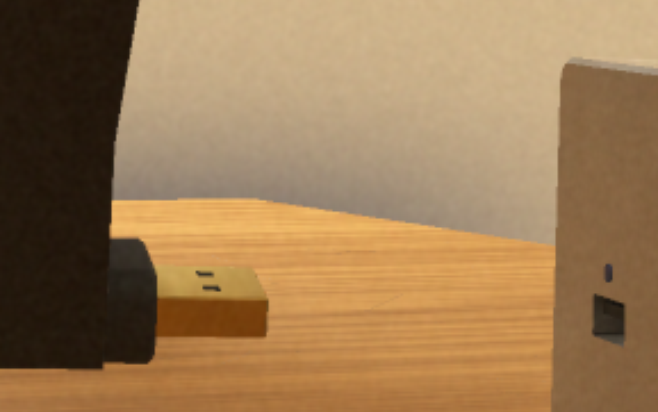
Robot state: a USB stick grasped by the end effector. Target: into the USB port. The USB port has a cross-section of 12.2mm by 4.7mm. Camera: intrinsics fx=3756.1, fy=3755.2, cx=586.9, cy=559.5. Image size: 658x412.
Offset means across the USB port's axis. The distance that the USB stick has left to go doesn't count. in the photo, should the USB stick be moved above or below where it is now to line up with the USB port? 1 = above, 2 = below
2
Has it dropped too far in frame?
No
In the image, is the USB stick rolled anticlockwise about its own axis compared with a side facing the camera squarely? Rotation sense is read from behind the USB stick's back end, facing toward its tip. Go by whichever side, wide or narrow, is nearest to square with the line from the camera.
No
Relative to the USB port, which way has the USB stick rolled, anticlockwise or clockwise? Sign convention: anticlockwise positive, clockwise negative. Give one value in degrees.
-11.0
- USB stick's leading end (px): (260, 302)
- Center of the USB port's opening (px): (608, 320)
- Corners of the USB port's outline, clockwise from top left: (593, 293), (625, 304), (624, 347), (592, 335)
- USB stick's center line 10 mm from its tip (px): (166, 300)
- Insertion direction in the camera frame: [0.96, -0.02, 0.28]
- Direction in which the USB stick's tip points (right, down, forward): [0.97, 0.00, 0.23]
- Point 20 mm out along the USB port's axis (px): (431, 319)
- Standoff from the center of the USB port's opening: 38.7 mm
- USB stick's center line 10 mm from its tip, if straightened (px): (167, 302)
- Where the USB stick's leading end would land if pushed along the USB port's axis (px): (606, 303)
